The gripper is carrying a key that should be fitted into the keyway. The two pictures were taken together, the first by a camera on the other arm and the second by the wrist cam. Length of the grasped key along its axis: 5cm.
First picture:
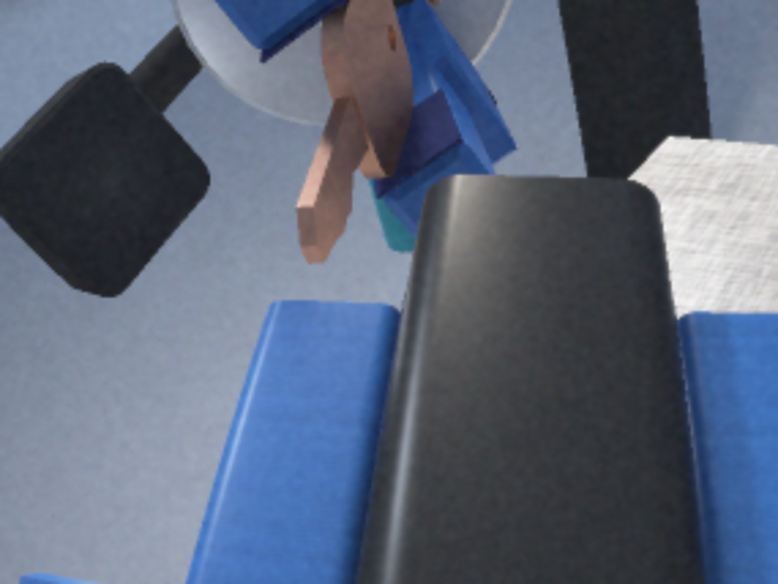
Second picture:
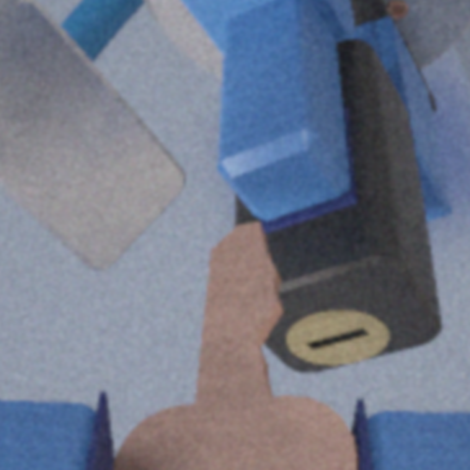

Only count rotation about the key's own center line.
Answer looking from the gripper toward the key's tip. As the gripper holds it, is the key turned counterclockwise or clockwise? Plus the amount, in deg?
21 degrees counterclockwise
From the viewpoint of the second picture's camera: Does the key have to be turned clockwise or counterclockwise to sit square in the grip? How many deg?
21 degrees clockwise
